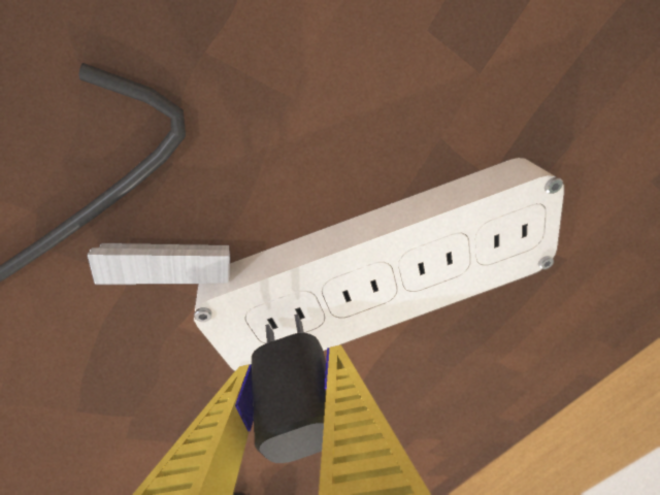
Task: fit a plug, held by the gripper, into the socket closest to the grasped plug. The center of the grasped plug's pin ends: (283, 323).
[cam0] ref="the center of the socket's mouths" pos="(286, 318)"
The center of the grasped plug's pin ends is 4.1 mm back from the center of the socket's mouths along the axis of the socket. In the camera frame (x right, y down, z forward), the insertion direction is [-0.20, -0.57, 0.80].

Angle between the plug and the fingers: 21°
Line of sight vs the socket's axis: 46°
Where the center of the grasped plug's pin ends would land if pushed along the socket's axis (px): (282, 316)
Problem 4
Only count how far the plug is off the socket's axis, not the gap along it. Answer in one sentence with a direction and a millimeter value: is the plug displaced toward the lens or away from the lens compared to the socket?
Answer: It is displaced 1.8 mm toward the lens.
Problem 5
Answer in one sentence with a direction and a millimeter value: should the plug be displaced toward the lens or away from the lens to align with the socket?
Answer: It should be displaced 1.8 mm away from the lens.
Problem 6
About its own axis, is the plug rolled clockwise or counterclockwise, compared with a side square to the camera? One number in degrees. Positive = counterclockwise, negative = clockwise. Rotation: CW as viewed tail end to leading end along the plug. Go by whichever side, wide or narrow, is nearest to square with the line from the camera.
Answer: 15
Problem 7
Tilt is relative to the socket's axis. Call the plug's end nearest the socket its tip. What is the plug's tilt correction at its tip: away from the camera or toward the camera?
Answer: The tip needs 2° away from the camera.
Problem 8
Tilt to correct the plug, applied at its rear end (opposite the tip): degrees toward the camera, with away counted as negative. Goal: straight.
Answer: 2°
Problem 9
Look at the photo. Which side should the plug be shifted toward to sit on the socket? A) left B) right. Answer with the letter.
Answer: B
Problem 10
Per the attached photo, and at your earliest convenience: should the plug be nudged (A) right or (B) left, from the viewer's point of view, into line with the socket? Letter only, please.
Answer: A
